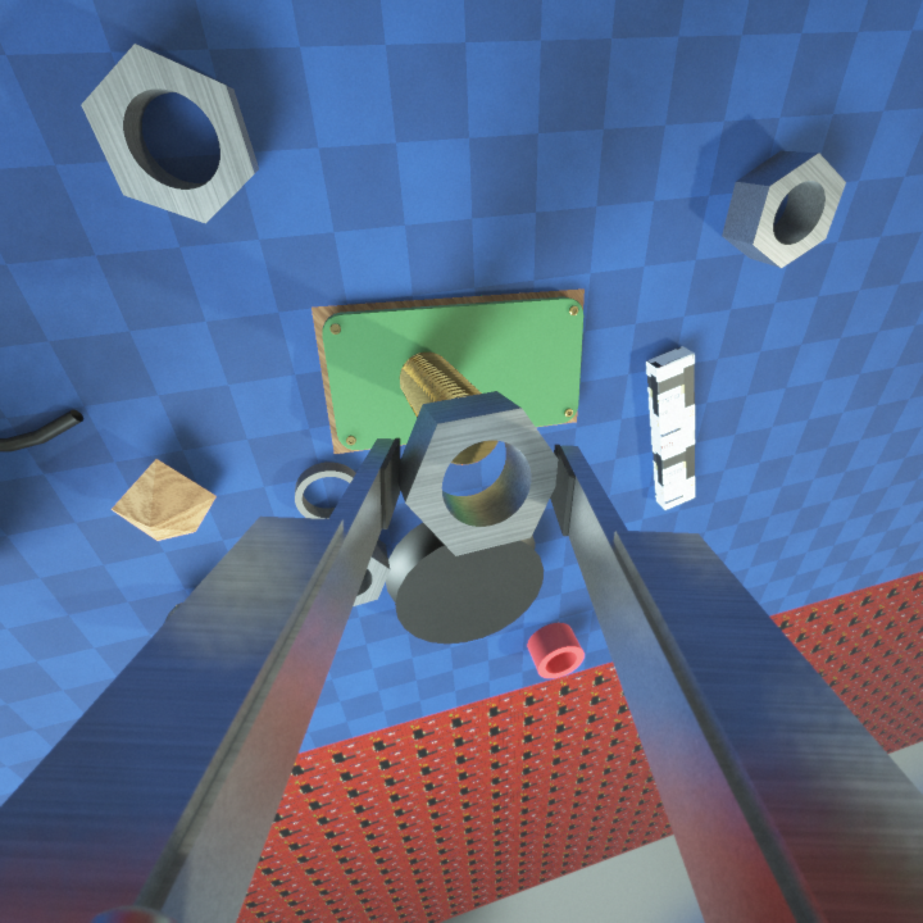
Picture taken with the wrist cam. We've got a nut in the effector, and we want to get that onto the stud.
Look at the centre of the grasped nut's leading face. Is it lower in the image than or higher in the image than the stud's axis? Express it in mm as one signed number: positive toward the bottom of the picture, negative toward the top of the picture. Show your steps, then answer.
Leading end at [467, 458], stud at [467, 432]
Gap along the axis ≈ 7.7 mm
Pushed straight on, it lands at [460, 449]
Its miss has a component of 16.6 px toward the bottom of the picture
Scale that way ≈ 2.97 px/mm
Offset = 16.6 / 2.97 = 5.6 mm
=> +5.6
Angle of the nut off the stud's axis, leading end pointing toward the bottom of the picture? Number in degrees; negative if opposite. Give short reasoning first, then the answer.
Leading end at [467, 458]
20 mm back along its center line: [487, 484]
If it were straight, that would be at [486, 487]
The difference has a component of 3.1 px toward the top of the picture
At about 3.36 px/mm, that's 3.1 / 3.36 = 0.9 mm
Its rear end leans asin(0.9 / 20) = 3° that way, so its leading end points toward the bottom of the picture
=> +3
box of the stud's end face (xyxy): [433, 398, 500, 463]
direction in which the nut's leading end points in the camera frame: [-0.27, -0.34, 0.90]
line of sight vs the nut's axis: 26°
